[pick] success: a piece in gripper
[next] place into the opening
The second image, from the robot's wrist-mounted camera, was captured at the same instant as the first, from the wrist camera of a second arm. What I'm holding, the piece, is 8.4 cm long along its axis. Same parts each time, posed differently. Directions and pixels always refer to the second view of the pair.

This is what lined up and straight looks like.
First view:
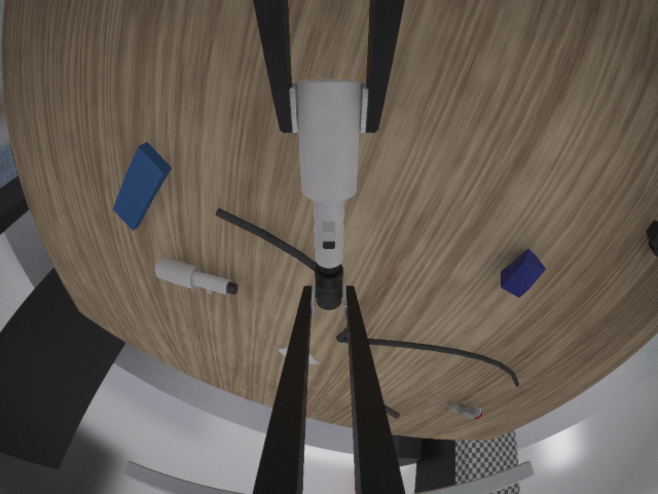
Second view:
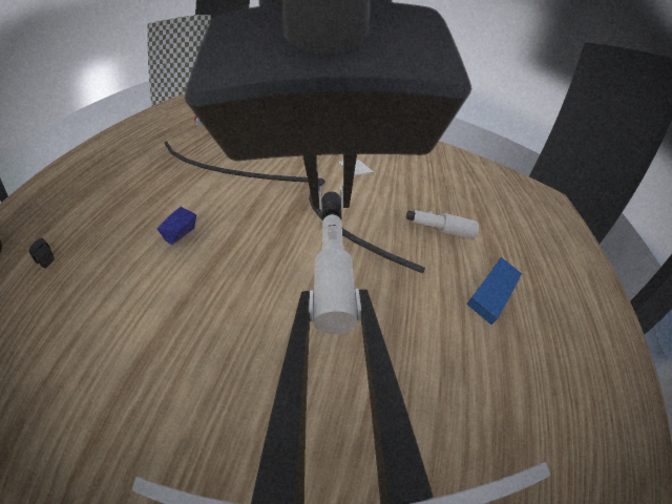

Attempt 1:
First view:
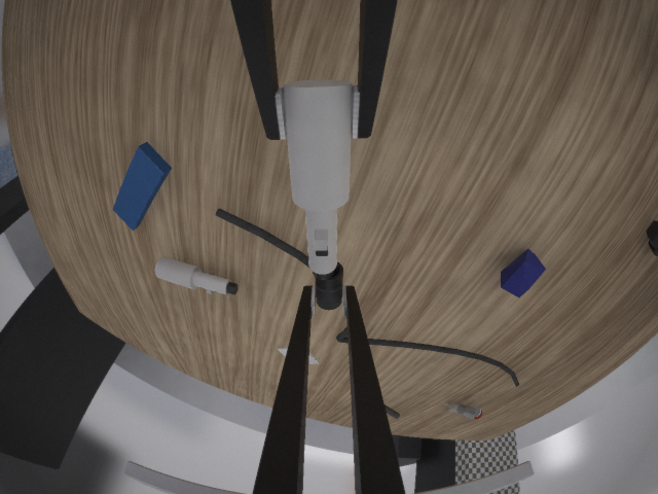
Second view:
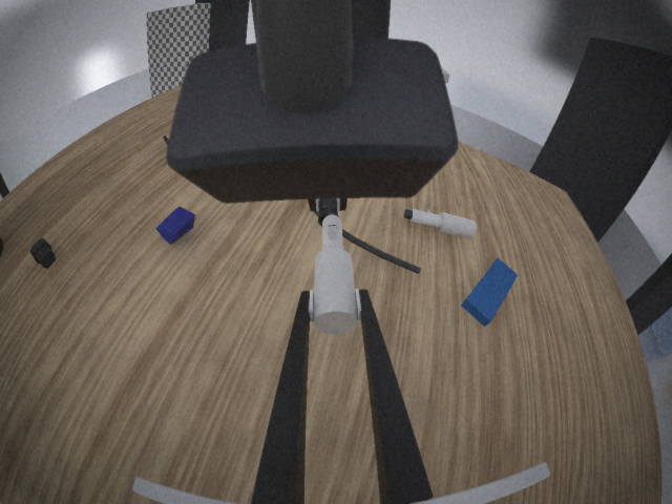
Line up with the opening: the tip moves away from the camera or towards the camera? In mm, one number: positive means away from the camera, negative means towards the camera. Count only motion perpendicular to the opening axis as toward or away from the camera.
3
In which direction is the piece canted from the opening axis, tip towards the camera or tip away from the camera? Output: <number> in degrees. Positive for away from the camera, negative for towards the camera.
3
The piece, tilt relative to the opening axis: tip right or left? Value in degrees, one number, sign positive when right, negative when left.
0
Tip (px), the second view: [331, 218]

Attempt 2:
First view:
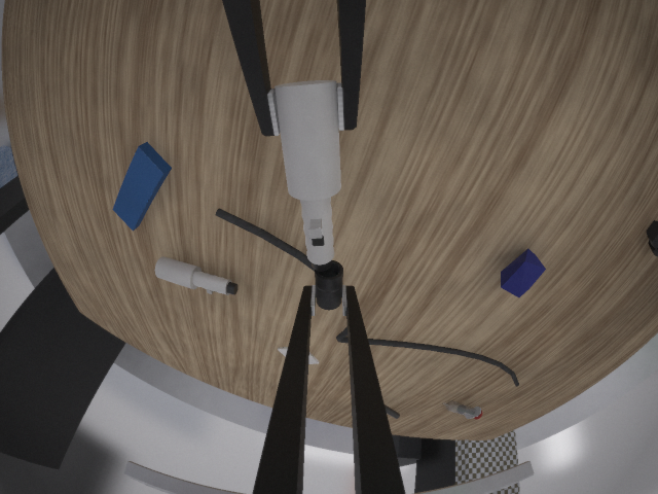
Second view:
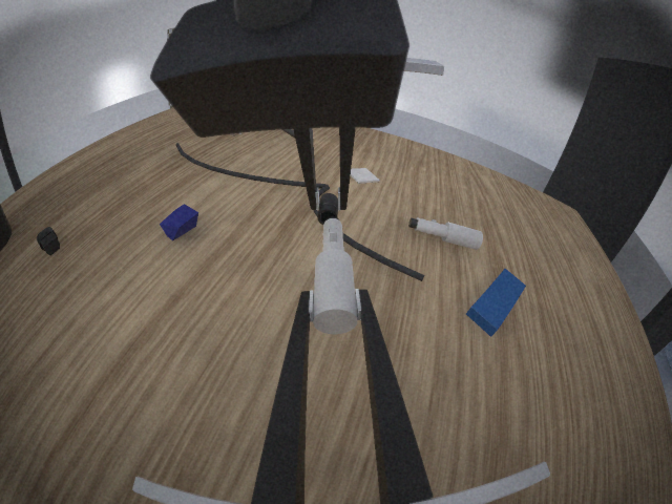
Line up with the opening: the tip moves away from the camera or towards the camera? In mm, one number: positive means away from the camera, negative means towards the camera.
-3
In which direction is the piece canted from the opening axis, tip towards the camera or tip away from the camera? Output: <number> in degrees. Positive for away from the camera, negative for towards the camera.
0
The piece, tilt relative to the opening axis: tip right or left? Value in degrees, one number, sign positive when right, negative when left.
-3
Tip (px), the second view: [332, 222]

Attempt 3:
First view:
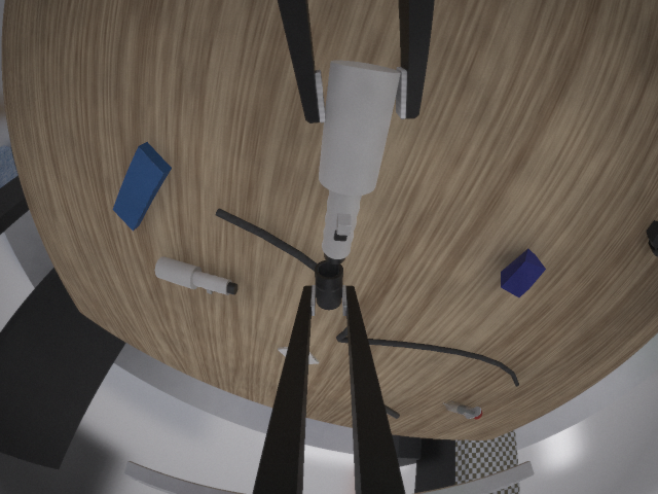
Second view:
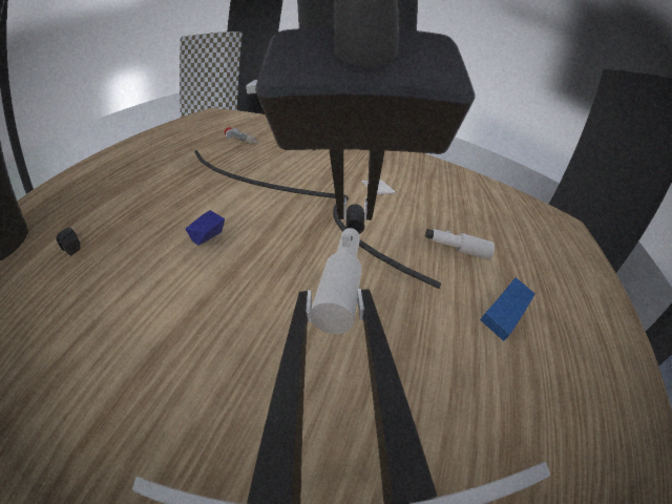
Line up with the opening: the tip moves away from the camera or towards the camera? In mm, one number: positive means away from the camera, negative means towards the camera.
0
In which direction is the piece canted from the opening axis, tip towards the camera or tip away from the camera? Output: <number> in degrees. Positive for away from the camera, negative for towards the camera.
6
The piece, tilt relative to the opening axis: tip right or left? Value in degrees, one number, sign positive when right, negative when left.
6
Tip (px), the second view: [351, 233]

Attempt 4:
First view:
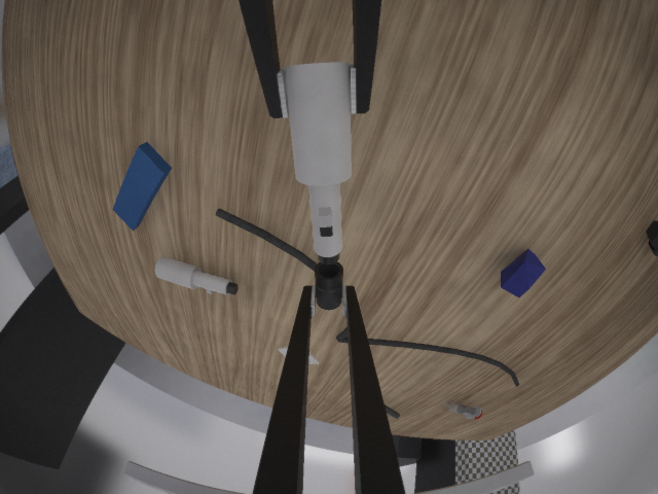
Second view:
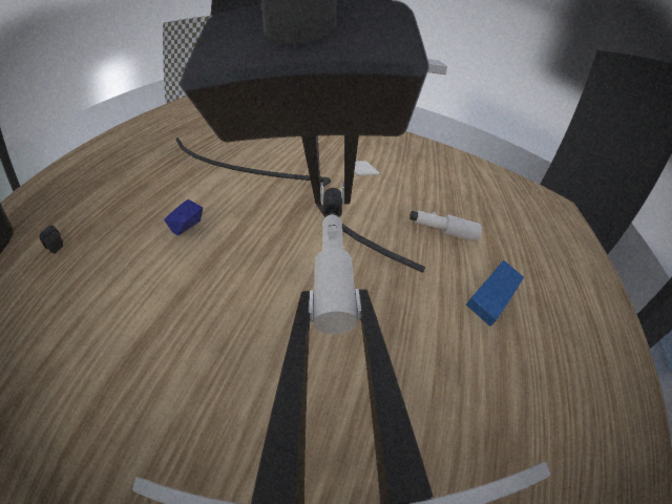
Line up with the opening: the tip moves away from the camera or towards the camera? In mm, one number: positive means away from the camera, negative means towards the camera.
0
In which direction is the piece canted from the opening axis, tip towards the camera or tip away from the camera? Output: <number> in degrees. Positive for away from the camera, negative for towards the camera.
-1
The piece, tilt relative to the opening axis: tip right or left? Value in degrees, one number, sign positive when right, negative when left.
-3
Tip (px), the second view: [331, 218]
